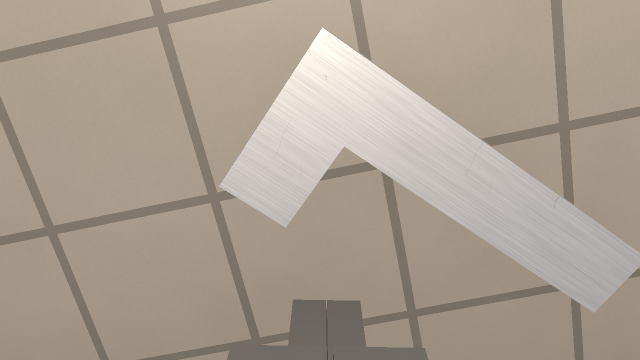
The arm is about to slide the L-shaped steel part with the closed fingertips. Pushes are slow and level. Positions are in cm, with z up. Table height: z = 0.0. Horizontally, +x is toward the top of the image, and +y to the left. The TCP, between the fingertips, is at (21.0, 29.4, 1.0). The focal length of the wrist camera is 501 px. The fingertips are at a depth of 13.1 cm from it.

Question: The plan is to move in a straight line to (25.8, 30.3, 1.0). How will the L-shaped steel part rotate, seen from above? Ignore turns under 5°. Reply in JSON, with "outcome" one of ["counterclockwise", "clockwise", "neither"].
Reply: {"outcome": "clockwise"}

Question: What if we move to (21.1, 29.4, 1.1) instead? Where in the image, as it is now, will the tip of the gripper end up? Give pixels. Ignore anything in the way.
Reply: (325, 331)
